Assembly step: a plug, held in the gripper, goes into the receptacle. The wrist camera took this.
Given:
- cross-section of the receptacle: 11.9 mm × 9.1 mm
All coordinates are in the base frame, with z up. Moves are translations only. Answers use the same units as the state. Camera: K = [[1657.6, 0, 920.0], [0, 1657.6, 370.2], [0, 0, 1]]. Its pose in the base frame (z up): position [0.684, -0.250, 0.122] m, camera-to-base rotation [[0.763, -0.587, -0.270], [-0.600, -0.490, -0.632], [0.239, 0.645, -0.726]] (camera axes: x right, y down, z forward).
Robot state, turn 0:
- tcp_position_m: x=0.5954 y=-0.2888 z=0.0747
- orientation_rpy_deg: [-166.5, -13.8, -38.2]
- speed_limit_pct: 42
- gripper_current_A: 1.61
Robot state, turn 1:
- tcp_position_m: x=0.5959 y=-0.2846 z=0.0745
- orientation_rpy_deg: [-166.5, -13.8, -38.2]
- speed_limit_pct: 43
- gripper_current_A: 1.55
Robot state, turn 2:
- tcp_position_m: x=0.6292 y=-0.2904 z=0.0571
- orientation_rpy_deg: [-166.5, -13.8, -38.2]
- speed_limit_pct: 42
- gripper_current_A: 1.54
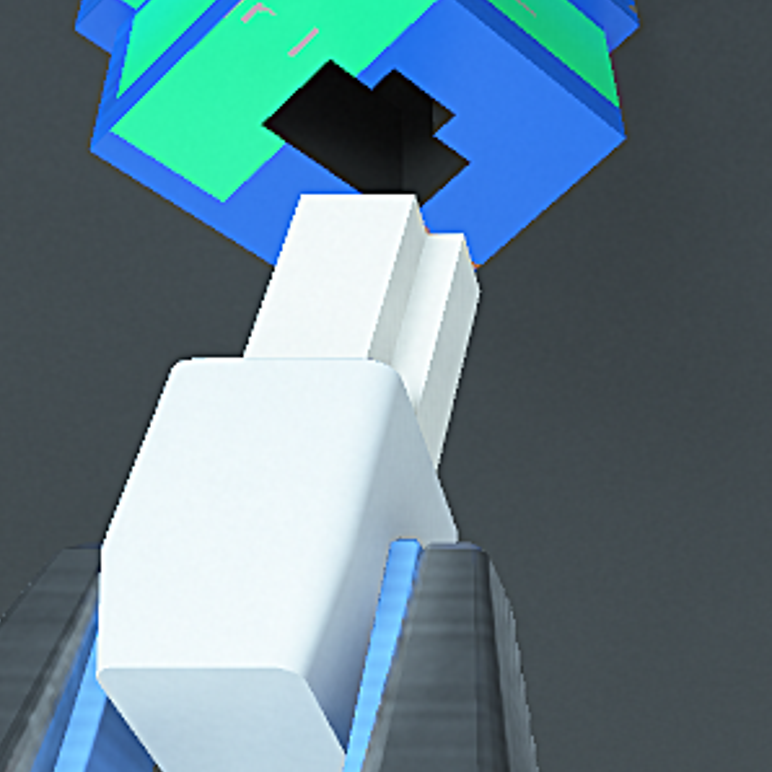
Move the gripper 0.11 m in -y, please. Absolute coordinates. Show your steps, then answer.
Now at x=0.6292 y=-0.2904 z=0.0571
Move by x=0.0000 y=-0.1100 z=0.0000
x: 0.6292 + 0.0000 = 0.6292
y: -0.2904 - 0.1100 = -0.4004
z: 0.0571 + 0.0000 = 0.0571
Answer: x=0.6292 y=-0.4004 z=0.0571

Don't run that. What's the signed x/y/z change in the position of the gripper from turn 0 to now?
x=0.0338 y=-0.0016 z=-0.0176

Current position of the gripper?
x=0.6292 y=-0.2904 z=0.0571

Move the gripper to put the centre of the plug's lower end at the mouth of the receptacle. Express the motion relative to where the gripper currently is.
x=-0.0011 y=0.0003 z=-0.0141
